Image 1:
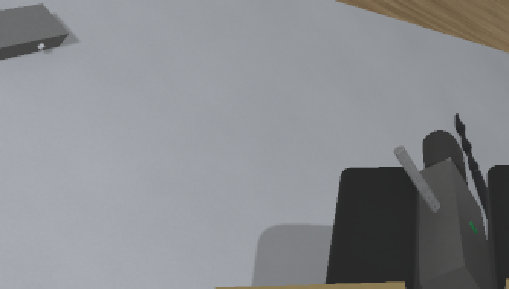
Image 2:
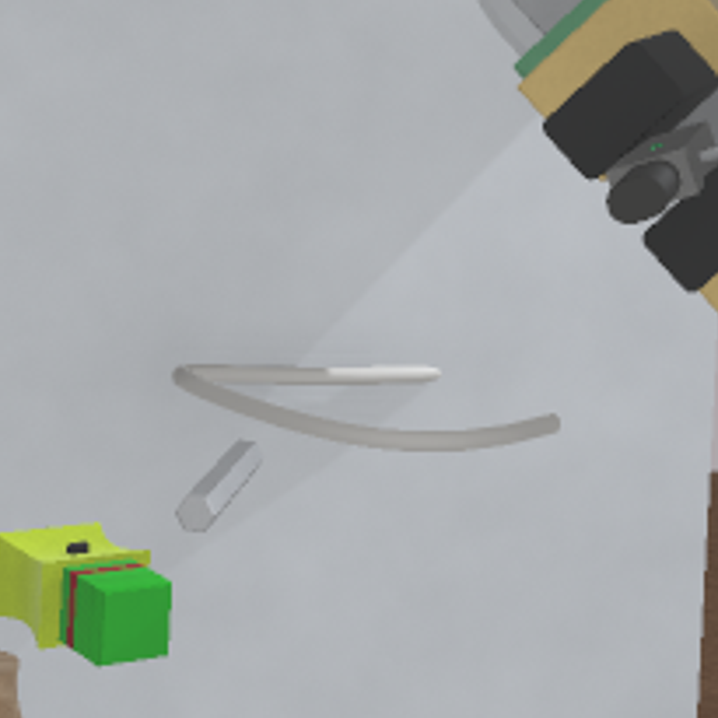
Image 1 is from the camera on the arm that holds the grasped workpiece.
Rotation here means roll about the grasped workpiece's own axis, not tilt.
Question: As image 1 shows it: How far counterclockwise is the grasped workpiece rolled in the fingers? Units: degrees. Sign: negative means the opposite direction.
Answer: +25

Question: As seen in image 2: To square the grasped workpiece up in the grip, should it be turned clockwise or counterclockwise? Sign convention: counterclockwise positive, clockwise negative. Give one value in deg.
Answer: +25

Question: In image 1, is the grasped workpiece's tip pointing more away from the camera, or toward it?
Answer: away

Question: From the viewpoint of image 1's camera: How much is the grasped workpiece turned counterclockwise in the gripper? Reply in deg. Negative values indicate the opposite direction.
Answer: +25

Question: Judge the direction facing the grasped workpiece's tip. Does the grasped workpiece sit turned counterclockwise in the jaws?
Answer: no
